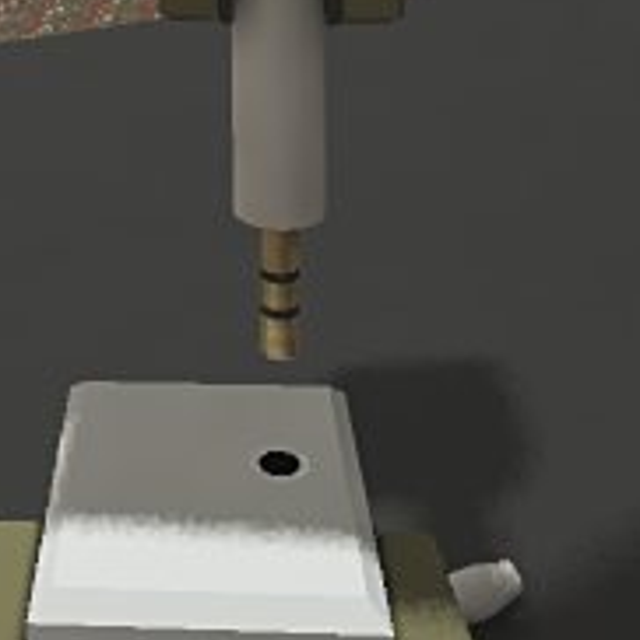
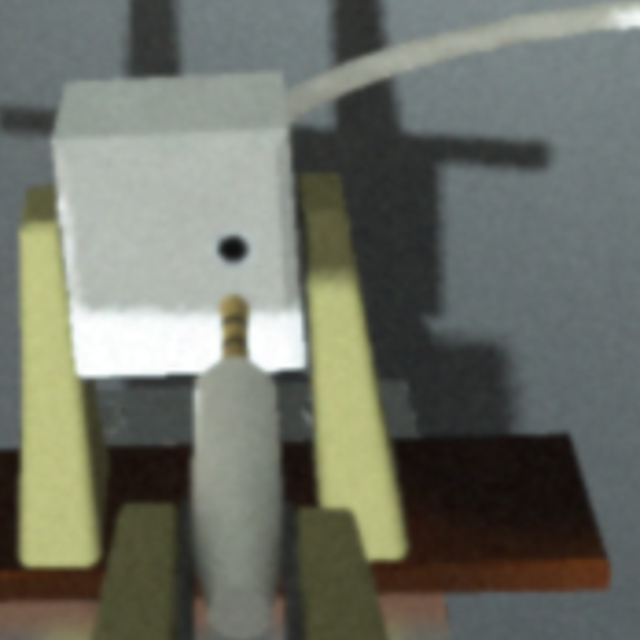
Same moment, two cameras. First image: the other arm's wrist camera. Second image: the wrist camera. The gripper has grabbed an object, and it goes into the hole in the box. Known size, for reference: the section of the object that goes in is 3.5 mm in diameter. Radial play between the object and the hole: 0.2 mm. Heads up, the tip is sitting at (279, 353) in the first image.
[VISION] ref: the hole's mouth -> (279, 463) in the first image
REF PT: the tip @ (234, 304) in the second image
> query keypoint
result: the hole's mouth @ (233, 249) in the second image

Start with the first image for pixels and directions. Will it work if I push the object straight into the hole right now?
Yes. It's lined up and straight, so guide it straight in.
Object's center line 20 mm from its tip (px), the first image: (279, 147)
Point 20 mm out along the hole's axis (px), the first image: (279, 262)
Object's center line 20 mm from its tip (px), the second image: (236, 432)
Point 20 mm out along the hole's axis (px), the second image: (235, 360)
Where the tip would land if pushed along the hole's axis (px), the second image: (233, 247)
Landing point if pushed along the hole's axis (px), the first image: (279, 462)
